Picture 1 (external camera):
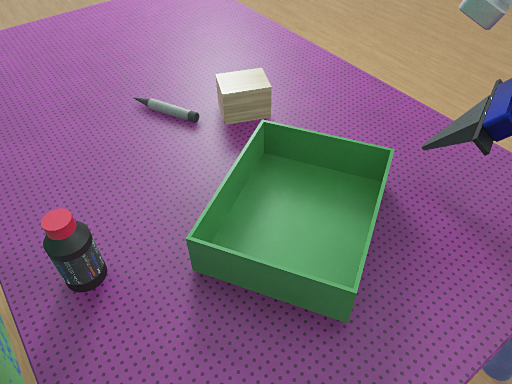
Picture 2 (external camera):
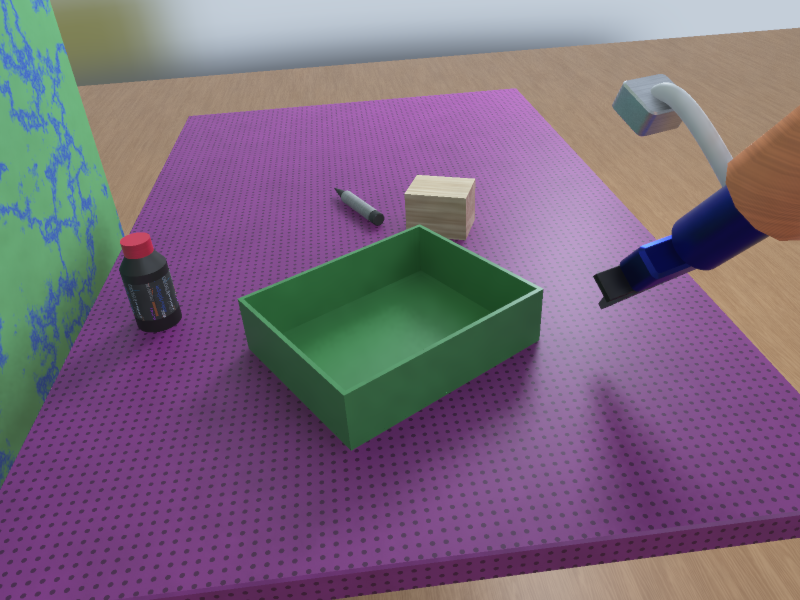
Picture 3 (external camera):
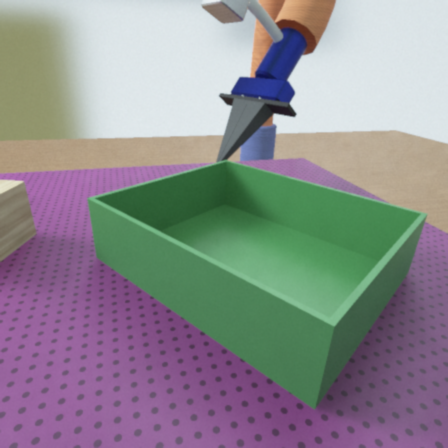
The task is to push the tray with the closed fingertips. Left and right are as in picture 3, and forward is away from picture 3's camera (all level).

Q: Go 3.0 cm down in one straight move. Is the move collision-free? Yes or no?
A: Yes
